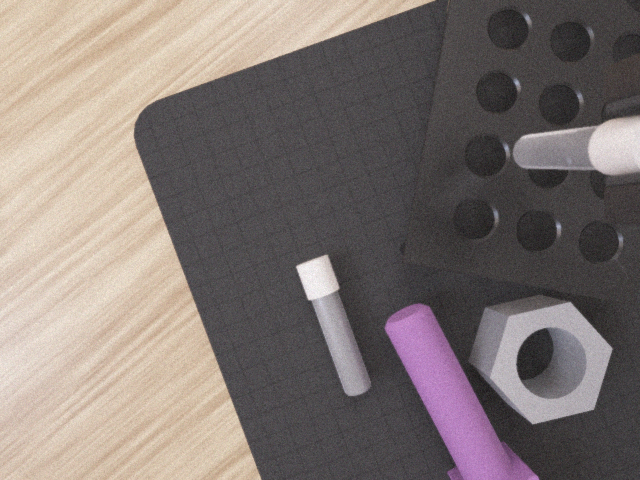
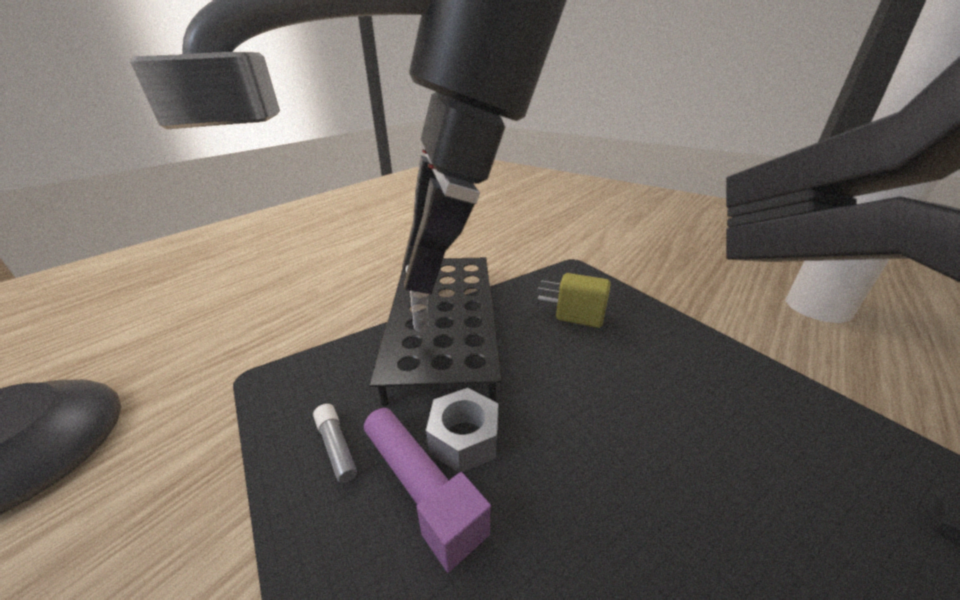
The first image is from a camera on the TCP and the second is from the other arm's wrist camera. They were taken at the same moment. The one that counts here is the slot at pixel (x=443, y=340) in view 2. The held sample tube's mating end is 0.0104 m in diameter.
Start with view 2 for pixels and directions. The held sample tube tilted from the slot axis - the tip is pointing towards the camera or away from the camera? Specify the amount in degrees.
Away, 10°

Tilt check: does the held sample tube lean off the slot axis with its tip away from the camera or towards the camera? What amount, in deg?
Away, 10°

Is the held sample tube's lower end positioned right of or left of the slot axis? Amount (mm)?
Left, 14 mm

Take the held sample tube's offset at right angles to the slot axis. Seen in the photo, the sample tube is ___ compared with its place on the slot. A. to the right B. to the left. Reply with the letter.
B

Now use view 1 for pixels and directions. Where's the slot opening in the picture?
(550, 167)

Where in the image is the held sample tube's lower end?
(527, 151)

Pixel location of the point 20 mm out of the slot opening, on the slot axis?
(587, 156)

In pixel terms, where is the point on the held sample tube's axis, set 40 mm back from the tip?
(620, 146)

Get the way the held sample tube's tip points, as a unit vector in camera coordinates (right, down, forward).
[-0.04, -0.17, 0.98]

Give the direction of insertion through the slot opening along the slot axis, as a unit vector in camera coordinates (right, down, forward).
[-0.03, 0.00, 1.00]

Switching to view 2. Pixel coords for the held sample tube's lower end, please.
(421, 327)

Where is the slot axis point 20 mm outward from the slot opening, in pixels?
(441, 318)

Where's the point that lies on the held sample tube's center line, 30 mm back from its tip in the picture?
(418, 295)

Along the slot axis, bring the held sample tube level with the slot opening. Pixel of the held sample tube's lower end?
(423, 341)

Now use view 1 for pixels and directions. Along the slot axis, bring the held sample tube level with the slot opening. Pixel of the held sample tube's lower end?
(509, 159)
